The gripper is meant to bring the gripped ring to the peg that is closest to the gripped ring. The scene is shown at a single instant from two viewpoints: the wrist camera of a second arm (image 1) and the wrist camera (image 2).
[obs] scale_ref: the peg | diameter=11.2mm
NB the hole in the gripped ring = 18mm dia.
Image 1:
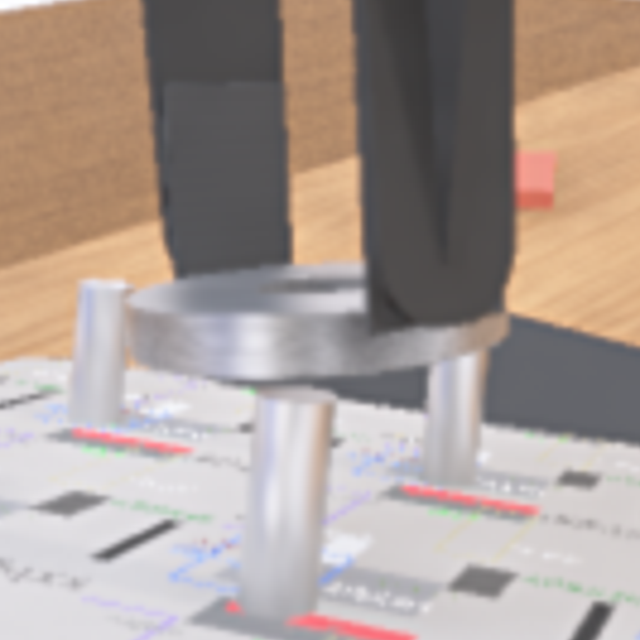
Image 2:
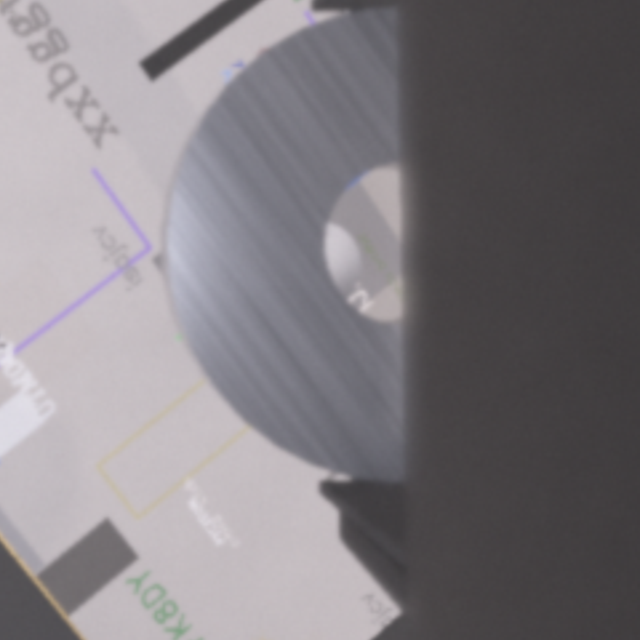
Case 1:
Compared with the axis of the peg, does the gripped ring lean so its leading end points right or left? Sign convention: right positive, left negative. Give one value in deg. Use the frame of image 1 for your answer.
8.1

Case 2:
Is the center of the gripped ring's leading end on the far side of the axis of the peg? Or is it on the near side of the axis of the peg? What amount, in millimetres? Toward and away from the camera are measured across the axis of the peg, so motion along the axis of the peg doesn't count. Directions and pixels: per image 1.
Far side, 5 mm

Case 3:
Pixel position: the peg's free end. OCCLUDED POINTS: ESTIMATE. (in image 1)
(296, 394)

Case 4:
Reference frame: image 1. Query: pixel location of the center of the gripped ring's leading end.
(322, 340)

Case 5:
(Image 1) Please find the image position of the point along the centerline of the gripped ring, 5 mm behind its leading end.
(320, 305)

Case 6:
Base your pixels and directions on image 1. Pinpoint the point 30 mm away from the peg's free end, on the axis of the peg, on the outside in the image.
(316, 177)

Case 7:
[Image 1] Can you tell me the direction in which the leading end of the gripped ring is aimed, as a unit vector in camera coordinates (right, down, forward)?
[0.04, 1.00, 0.06]

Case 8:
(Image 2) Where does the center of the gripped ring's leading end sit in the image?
(382, 244)

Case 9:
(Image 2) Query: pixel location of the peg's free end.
(319, 267)

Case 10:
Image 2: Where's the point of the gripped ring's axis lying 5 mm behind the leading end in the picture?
(395, 244)

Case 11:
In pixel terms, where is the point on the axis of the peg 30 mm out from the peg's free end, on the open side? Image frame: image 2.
(435, 289)

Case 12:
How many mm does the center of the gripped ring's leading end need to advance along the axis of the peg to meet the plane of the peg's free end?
7 mm

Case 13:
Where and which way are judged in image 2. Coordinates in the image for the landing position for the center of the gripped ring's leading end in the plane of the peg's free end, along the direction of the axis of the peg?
(358, 241)

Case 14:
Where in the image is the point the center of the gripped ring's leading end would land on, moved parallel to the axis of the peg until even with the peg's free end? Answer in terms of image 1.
(317, 388)
